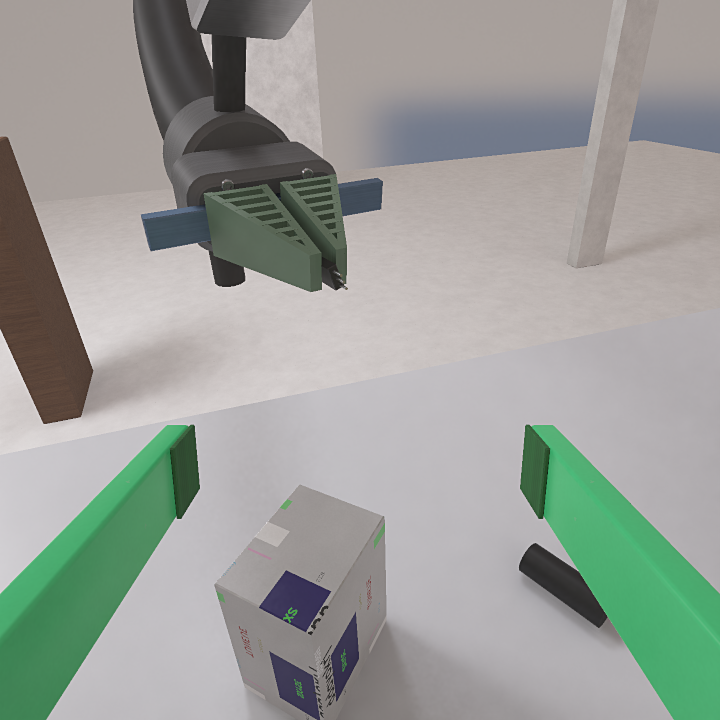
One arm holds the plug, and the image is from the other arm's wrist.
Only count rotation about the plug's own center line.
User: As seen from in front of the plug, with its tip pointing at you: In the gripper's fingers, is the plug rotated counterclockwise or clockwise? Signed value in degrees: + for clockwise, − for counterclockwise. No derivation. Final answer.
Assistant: -16.6
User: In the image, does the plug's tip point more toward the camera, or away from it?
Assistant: Toward
